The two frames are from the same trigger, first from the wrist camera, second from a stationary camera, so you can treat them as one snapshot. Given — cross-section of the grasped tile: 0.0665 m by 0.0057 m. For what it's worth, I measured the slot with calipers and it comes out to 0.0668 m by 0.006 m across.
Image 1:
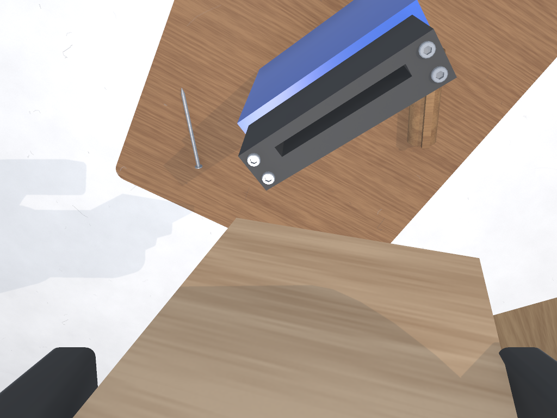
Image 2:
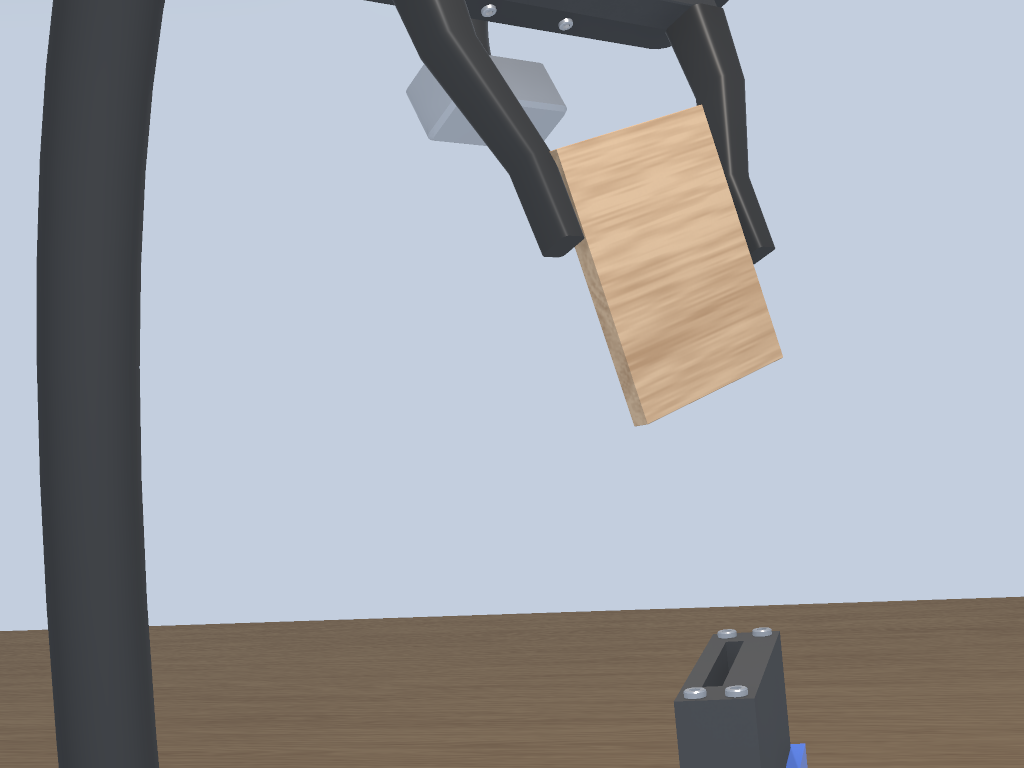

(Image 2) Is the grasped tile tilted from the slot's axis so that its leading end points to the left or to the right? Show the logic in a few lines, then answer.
Leading end at [711, 390]
50 mm back along its center line: [661, 236]
If it were straight, that would be at [696, 229]
The difference has a component of 35.7 px to the left
At about 3.28 px/mm, that's 35.7 / 3.28 = 10.9 mm
Its tail end leans asin(10.9 / 50) = 13° that way, so its leading end points to the right
So: right
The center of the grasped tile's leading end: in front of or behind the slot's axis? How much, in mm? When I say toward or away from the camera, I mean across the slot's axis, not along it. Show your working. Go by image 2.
Image 2: leading end at [711, 390], slot at [724, 662]
Image 1: leading end at [348, 244], slot at [339, 113]
Let g be the gap along the axis, d the offset away from image 2's camera, and s the offset to the right in image 2
s ≈ 4.1 mm
In image 2 it looks 82.5 mm out along the axis: 0.98 g + 0.2 d = 82.5
In image 1 it looks -3.9 mm across the axis (right is positive): 0.88 d + 0.47 s = -3.9
Solving: g = 85.5 mm, d = -6.6 mm
So: in front, 6.6 mm
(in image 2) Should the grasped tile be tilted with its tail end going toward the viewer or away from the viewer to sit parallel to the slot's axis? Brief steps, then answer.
If it were straight, the grasped tile would be seen about 88° from end-on
It's seen about 82° from end-on
Its tail end leans 88 - 82 = 6° toward the viewer, so its leading end points away from the viewer
So: away
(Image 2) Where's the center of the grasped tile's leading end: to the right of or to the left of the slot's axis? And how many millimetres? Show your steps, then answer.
Leading end at [711, 390], slot at [724, 662]
Gap along the axis ≈ 85.6 mm
Pushed straight in, it lands at [737, 665]
Its miss has a component of 13.1 px to the right
Scale that way ≈ 3.23 px/mm
Offset = 13.1 / 3.23 = 4.1 mm
So: right, 4.1 mm
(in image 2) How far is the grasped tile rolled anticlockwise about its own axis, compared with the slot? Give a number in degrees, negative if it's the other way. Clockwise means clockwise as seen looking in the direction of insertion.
-36
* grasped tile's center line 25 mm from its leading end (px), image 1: [332, 301]
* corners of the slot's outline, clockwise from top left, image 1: [274, 147], [405, 63], [412, 76], [281, 156]
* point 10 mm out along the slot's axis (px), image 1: [340, 121]
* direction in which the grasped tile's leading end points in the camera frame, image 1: [0.29, -0.44, 0.85]
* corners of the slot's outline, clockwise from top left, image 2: [725, 641], [743, 640], [722, 686], [701, 686]
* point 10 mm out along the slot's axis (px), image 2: [721, 630]
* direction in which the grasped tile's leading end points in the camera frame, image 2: [0.32, 0.94, 0.10]
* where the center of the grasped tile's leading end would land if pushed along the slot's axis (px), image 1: [333, 129]
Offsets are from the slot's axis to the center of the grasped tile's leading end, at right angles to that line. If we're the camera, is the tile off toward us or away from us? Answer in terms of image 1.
away from us
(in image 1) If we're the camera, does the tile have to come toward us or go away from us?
toward us
